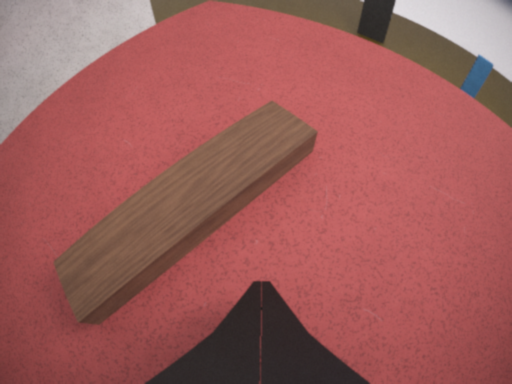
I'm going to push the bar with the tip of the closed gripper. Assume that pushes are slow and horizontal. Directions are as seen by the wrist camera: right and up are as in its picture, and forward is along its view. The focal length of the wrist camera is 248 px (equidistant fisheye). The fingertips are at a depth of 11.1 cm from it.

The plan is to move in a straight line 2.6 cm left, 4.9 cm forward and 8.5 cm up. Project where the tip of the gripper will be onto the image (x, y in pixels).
(220, 133)

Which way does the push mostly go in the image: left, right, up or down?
up

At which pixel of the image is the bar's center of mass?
(185, 203)

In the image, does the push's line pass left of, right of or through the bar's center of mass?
Right of it

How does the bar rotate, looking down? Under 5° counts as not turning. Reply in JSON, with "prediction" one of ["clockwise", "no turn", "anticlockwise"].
{"prediction": "anticlockwise"}

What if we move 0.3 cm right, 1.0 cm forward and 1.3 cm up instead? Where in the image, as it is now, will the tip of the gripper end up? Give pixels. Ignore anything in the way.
(267, 256)

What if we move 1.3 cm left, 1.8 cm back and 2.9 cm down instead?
(232, 358)

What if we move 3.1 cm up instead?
(262, 224)

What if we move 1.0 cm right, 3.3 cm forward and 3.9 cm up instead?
(278, 203)

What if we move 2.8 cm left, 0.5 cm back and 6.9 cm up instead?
(199, 139)

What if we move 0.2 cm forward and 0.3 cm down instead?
(260, 291)
